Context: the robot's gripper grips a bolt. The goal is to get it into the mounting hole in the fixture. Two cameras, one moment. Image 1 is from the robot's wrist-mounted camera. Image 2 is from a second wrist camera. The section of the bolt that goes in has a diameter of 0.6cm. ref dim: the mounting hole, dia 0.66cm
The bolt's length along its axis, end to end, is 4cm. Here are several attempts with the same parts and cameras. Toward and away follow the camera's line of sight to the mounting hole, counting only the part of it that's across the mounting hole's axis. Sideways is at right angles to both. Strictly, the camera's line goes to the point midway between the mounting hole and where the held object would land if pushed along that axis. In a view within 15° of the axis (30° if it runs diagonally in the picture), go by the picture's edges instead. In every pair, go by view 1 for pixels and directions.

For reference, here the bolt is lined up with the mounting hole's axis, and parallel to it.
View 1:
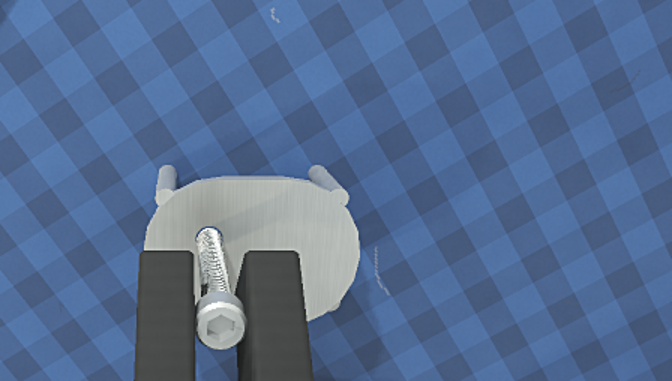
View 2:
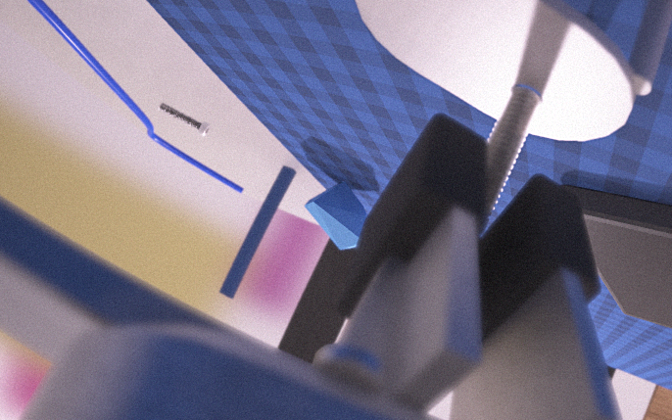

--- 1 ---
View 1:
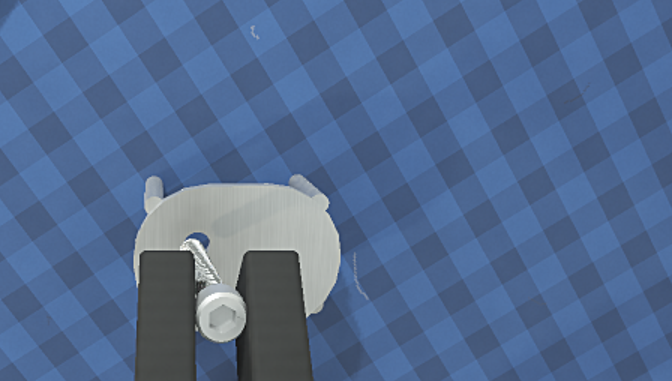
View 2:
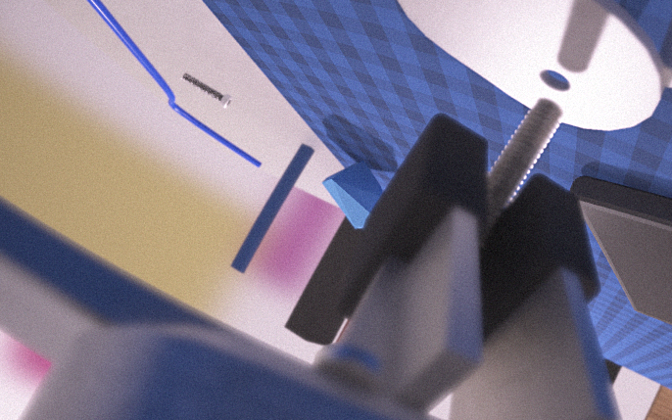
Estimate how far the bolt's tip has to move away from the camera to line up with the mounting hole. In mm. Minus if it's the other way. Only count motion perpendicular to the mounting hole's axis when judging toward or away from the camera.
0.7
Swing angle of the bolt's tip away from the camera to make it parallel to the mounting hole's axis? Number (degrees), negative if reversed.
-3
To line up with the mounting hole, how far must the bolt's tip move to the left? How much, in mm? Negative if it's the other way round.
-1.7

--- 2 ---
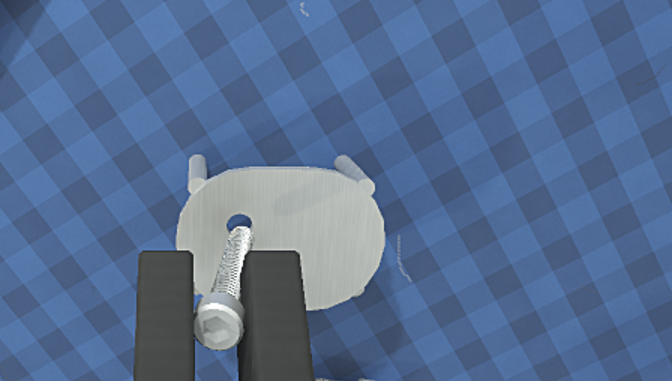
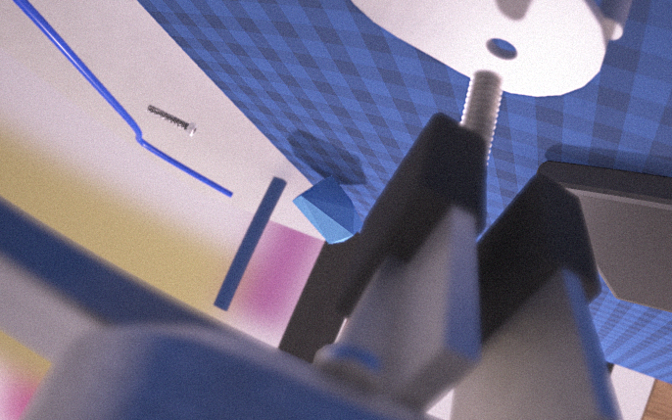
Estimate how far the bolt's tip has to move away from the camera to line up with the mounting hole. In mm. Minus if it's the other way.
0.0
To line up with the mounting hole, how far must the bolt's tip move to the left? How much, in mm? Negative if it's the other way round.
0.1

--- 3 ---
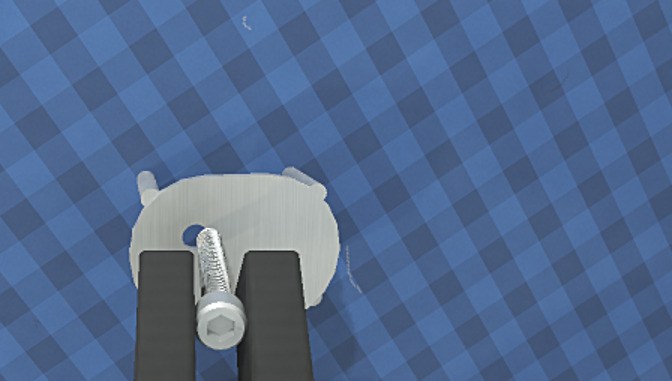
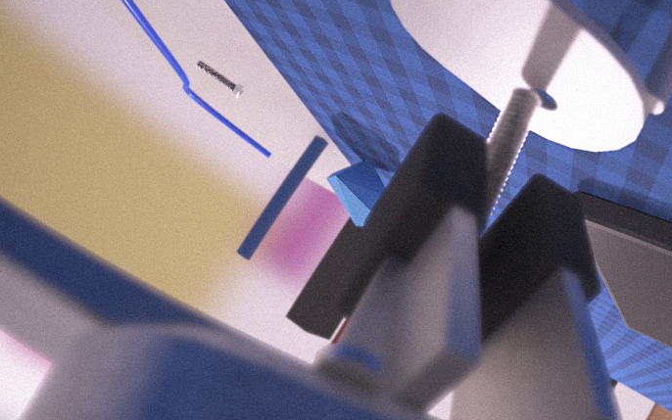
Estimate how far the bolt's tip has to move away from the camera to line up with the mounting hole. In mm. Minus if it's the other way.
-1.4
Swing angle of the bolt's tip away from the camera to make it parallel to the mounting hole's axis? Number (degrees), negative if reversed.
1
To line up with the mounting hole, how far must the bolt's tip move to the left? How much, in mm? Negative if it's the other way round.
2.8

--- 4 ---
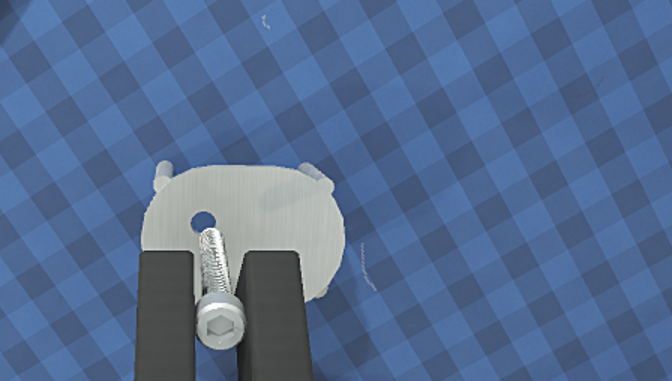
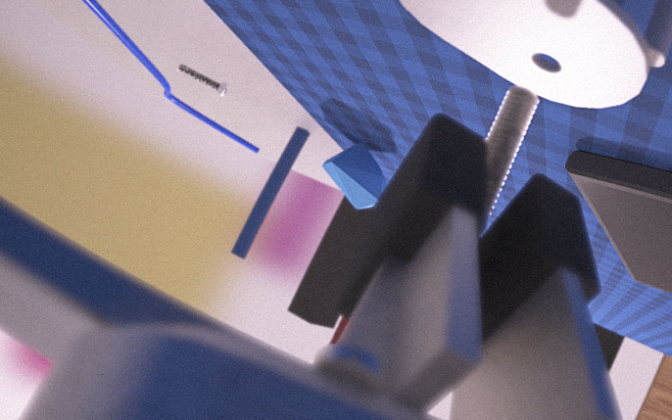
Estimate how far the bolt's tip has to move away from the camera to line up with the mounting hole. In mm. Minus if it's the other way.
-1.3
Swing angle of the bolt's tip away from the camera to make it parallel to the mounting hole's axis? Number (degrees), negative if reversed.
4
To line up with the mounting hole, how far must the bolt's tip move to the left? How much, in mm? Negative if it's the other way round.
1.4

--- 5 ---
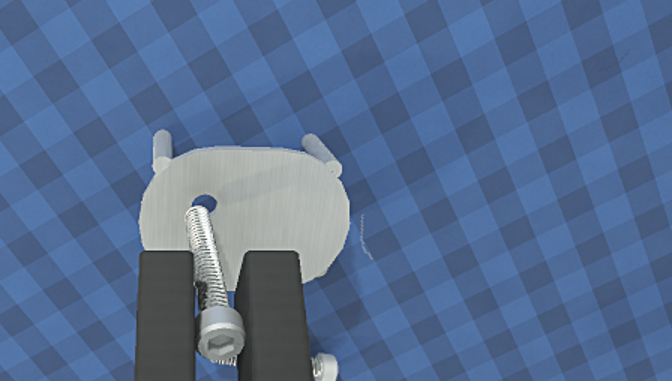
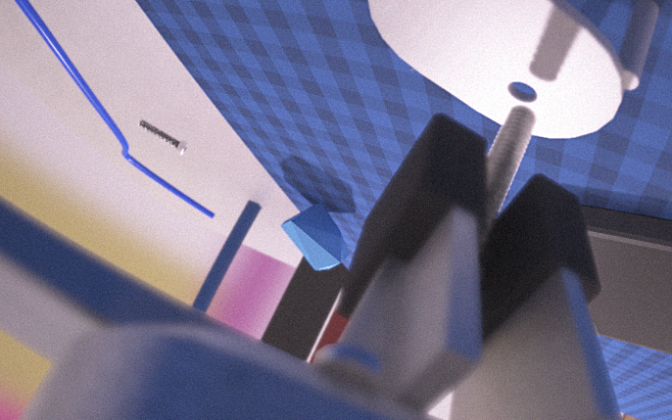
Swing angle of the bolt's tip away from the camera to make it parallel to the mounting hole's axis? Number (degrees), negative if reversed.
9
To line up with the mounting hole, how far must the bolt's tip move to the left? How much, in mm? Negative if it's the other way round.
-2.1
